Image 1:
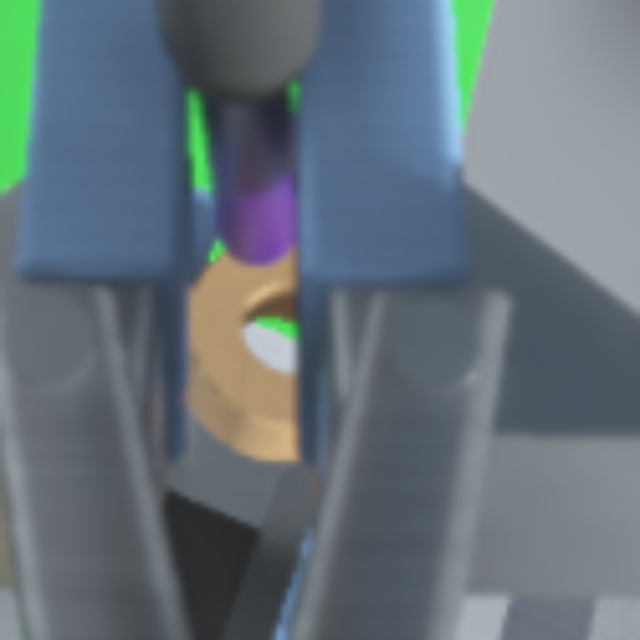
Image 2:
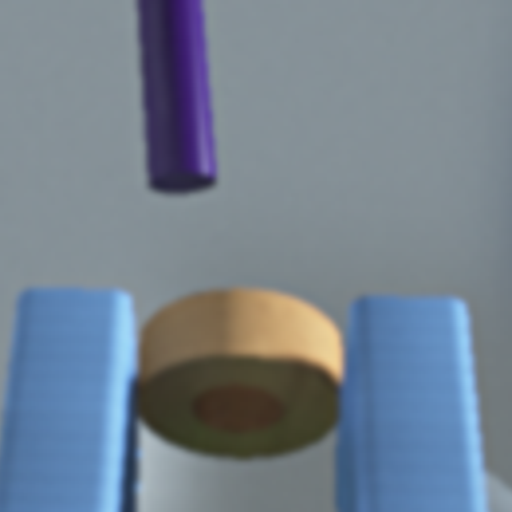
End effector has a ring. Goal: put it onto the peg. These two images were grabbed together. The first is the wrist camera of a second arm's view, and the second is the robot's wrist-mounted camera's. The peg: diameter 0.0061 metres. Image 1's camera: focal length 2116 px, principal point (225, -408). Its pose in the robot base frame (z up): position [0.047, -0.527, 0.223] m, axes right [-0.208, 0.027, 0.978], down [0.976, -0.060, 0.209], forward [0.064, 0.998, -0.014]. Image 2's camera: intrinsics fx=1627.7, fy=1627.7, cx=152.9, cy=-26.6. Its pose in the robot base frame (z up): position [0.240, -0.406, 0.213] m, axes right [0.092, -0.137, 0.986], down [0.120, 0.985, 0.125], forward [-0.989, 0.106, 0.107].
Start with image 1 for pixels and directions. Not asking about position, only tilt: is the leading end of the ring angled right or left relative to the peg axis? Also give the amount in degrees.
12 degrees right
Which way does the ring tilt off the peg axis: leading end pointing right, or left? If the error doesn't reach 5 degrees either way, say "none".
Right
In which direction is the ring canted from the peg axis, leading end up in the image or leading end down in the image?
Up
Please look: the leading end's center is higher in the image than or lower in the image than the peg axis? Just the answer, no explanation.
Lower
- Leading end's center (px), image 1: (288, 327)
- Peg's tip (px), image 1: (256, 225)
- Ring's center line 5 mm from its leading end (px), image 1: (275, 356)
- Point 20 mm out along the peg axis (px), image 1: (261, 284)
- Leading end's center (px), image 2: (238, 342)
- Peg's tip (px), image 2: (182, 183)
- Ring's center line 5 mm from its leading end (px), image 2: (238, 397)
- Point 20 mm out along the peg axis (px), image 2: (198, 417)
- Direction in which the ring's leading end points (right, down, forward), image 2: [0.05, -0.71, 0.70]
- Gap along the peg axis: 14.9 mm
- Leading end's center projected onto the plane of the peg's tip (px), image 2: (224, 168)
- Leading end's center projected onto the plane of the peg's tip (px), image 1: (286, 286)
